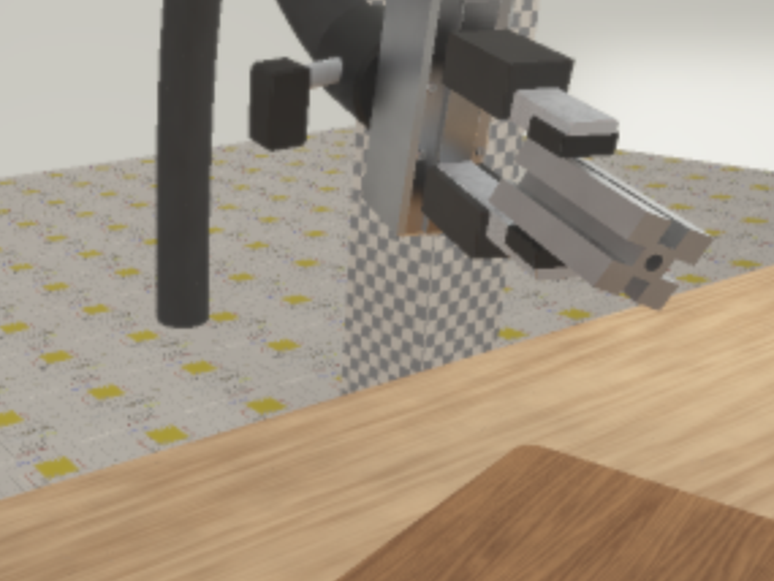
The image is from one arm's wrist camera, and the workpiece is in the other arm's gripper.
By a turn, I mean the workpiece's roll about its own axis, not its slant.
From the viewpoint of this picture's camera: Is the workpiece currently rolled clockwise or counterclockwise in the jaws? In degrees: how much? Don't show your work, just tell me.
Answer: clockwise, 23°

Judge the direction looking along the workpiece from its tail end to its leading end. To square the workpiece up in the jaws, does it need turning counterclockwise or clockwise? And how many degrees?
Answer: clockwise, 23°

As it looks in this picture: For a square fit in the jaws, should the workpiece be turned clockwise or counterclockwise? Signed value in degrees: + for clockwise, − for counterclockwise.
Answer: -23

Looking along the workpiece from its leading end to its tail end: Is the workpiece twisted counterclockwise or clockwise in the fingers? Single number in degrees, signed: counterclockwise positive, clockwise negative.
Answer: -23
